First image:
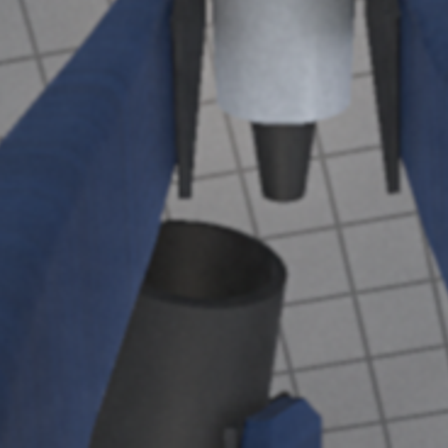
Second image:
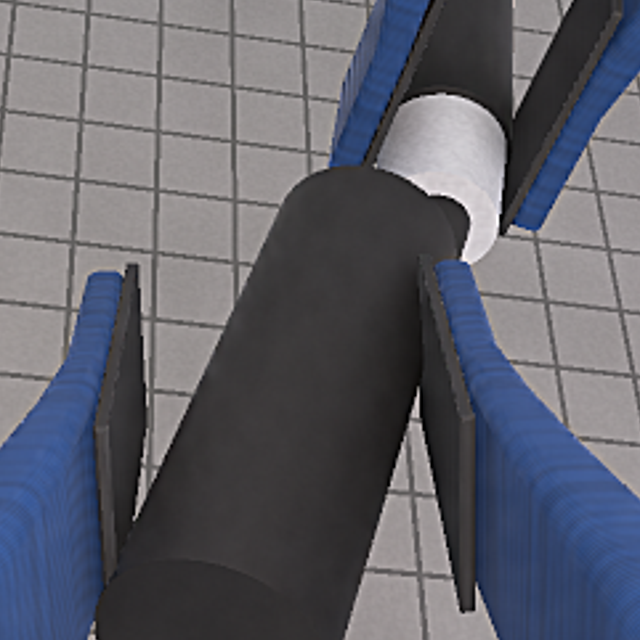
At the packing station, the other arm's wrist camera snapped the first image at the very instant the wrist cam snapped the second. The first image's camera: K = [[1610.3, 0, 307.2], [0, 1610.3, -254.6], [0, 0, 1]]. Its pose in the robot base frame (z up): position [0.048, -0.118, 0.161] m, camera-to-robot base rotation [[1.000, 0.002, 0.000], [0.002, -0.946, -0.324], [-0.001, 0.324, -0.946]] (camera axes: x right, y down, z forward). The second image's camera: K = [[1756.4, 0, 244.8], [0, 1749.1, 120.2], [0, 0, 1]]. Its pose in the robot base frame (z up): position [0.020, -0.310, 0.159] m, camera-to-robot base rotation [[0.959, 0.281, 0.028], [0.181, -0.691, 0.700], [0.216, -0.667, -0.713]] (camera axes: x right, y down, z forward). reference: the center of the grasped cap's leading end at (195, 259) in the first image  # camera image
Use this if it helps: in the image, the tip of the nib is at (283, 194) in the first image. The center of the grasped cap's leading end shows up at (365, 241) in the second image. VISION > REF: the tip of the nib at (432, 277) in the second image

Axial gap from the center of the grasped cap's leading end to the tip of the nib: 0.4 cm
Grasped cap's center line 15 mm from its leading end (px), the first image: (173, 418)
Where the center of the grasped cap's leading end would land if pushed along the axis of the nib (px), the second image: (369, 215)
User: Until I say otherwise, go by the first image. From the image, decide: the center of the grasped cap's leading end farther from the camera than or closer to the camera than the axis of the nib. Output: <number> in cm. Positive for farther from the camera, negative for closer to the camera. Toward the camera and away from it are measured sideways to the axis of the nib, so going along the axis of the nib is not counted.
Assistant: -0.4
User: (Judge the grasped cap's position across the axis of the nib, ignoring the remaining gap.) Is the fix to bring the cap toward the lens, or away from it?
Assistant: Away from the lens, 4 mm.
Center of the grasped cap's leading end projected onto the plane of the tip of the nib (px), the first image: (195, 215)
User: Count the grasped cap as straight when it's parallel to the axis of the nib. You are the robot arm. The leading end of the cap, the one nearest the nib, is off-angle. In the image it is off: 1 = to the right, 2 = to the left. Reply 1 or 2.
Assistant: 1
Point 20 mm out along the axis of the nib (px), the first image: (283, 404)
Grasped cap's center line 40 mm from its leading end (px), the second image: (246, 557)
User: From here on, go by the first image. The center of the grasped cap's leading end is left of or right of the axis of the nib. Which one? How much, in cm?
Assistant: Left, 0.8 cm
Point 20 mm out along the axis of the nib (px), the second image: (422, 423)
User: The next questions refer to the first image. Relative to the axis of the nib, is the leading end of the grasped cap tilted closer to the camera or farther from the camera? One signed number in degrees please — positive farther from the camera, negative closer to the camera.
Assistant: -1
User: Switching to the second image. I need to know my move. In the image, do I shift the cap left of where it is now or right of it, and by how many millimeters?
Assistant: Right of it, 6 mm
